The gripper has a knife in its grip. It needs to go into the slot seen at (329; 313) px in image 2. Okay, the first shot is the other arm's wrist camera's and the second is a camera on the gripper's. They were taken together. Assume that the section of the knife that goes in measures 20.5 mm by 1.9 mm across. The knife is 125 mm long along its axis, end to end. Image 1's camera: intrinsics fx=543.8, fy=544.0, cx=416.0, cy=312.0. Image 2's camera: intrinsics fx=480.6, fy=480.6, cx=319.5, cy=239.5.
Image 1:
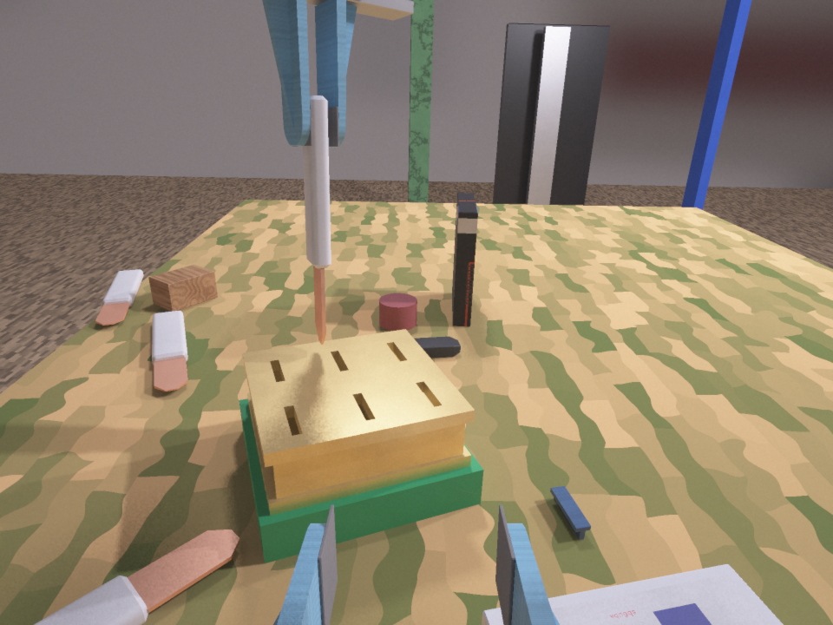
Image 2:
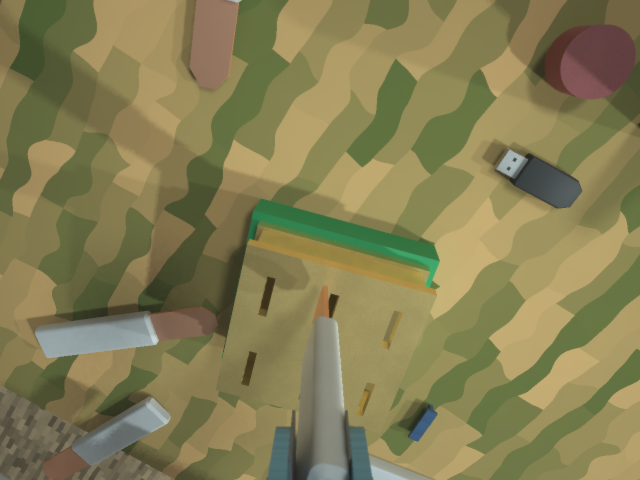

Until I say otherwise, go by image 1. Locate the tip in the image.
(320,342)

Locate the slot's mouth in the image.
(339,360)

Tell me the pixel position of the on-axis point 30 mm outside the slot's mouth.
(337,309)

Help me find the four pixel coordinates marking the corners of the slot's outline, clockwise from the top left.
(330,351), (338,350), (348,370), (340,371)

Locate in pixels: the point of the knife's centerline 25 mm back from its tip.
(319,298)

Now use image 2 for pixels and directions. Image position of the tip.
(319,298)

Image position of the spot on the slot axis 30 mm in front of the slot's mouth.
(324,349)

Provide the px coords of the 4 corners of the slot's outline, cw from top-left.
(330,293), (339,295), (327,333), (319,331)

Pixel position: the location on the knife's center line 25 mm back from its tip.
(319,321)

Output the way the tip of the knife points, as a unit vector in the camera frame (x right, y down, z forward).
[0.00, -0.28, 0.96]

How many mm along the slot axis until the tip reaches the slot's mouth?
6.8 mm

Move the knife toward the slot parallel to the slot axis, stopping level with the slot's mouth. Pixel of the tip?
(320,291)

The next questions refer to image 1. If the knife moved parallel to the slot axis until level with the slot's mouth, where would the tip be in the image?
(321,353)

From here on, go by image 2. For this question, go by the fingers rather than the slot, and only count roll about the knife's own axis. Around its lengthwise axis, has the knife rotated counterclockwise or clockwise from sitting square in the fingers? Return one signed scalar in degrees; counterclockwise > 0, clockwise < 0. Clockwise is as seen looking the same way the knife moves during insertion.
-15

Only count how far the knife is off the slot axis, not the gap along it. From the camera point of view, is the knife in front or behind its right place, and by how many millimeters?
In front, 12.0 mm

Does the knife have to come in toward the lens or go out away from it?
out

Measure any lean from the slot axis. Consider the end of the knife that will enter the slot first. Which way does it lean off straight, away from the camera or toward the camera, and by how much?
Away from the camera, 7°

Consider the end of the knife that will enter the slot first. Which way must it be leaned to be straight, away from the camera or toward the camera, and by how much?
Toward the camera, 7°

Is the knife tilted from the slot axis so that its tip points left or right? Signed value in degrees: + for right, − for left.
-4

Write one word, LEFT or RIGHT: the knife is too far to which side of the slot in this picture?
LEFT

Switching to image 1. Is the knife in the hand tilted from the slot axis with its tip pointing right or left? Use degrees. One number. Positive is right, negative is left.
-1

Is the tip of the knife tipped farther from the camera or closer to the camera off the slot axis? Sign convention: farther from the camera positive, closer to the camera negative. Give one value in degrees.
-8
